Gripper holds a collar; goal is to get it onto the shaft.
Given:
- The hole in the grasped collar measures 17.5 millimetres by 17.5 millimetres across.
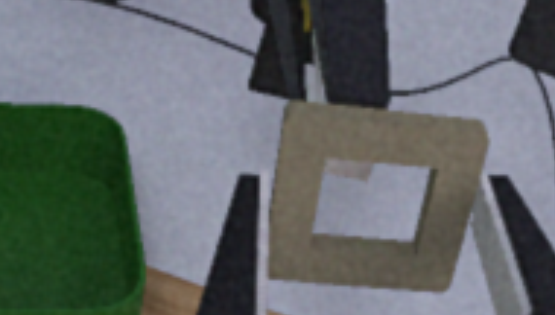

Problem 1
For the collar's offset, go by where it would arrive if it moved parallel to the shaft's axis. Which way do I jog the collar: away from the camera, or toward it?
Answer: toward

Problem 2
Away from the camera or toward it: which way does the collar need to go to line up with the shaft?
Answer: toward

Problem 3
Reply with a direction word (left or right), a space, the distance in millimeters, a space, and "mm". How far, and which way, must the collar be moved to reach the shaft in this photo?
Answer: left 2.2 mm

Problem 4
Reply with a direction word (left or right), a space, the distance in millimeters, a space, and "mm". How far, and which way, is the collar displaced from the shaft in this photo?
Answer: right 2.2 mm

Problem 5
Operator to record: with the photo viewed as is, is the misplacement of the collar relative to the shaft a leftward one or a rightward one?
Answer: Rightward

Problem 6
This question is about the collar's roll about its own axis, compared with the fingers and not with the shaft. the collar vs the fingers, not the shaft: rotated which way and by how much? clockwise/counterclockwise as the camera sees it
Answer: clockwise, 6°

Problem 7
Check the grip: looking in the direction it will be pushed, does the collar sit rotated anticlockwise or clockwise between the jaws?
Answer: It sits rotated clockwise between the jaws.

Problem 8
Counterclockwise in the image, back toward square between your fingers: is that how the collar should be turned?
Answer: Yes

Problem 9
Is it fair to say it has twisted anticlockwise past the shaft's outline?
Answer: Yes

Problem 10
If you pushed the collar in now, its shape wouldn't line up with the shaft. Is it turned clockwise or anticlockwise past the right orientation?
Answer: It's turned anticlockwise past it.
